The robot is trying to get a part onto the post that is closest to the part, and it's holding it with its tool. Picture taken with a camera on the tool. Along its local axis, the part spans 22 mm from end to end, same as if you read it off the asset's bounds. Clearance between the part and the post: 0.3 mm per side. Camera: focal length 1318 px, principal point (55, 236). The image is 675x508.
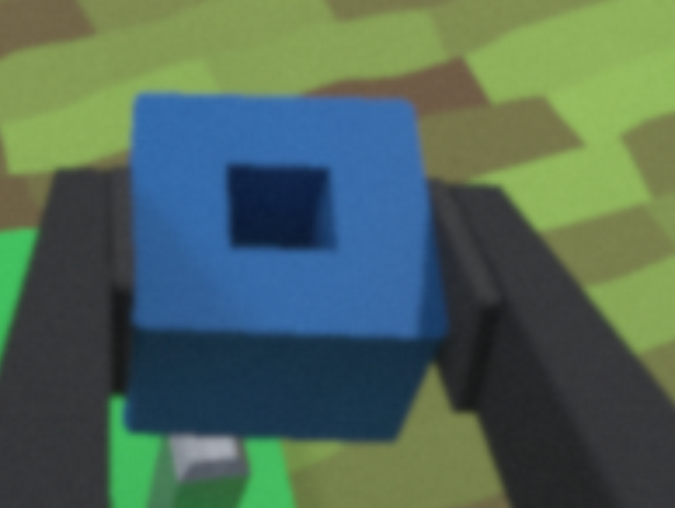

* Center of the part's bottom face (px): (254, 323)
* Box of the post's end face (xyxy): [183, 414, 236, 461]
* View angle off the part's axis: 33.1 degrees
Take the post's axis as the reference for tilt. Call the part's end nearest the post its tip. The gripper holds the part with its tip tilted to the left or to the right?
The tip is tilted to the right.
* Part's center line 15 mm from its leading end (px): (271, 246)
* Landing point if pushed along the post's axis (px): (219, 436)
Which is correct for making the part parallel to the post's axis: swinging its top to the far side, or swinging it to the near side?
Near side
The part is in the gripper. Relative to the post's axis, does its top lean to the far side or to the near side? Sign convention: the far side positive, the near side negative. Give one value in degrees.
4.7
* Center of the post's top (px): (209, 437)
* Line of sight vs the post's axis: 23.1 degrees
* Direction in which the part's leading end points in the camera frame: [0.00, 0.59, 0.81]
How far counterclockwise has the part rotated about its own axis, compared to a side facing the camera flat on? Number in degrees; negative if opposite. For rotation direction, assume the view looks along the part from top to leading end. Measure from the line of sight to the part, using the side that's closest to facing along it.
13.1
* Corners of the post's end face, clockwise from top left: (183, 419), (227, 414), (236, 456), (191, 461)
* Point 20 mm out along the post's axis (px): (228, 375)
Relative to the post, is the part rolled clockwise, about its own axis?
Yes
